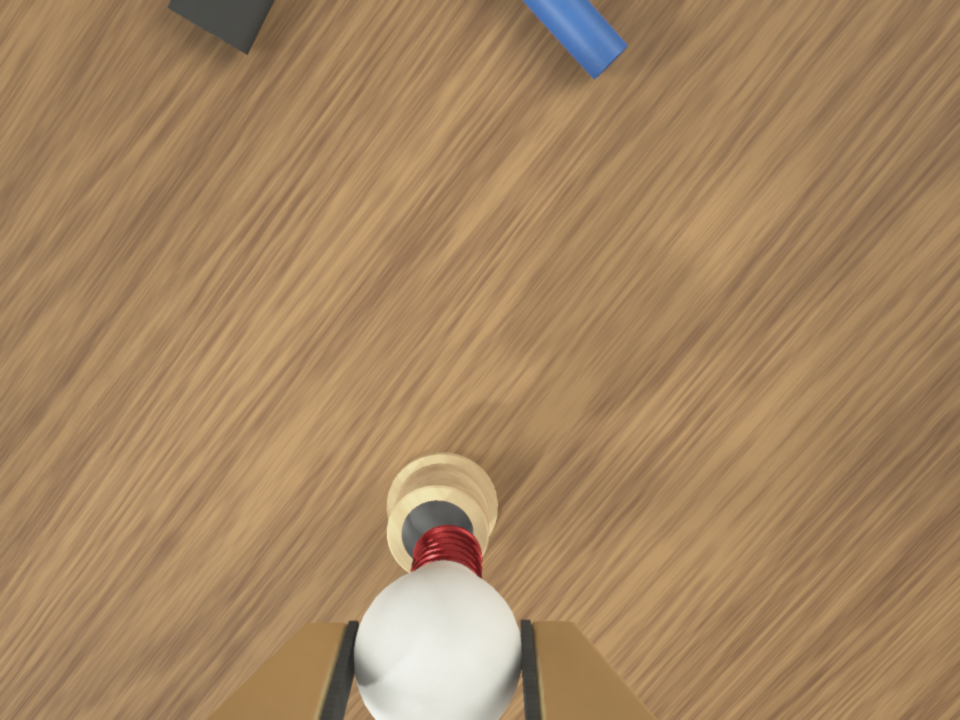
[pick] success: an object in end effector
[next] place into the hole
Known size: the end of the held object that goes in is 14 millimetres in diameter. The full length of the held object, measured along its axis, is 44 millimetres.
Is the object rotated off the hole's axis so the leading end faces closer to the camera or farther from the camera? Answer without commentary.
closer
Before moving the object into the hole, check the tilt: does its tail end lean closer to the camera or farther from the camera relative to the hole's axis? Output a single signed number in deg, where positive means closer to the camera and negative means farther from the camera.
-6.2
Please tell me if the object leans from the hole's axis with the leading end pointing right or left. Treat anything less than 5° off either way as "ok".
ok
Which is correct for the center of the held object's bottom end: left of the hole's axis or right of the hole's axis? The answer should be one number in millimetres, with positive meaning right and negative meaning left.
2.7
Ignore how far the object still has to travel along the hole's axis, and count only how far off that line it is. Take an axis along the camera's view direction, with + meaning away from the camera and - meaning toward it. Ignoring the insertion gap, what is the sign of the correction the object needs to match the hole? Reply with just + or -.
-
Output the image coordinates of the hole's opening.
(437, 534)
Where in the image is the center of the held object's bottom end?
(448, 554)
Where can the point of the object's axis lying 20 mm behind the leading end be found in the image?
(442, 614)
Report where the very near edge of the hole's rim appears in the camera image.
(442, 500)
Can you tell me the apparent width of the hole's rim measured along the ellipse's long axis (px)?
73
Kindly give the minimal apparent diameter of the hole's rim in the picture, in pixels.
68
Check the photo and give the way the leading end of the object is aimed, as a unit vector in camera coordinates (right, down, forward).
[0.01, -0.28, 0.96]
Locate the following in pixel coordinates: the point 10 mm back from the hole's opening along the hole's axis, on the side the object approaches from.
(434, 555)
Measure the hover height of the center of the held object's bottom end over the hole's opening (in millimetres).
5.2
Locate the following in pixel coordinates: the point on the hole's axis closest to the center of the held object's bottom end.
(435, 545)
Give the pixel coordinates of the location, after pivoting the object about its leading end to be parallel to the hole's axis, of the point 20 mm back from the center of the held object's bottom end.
(442, 603)
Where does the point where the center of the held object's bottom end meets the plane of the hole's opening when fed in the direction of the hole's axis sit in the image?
(449, 543)
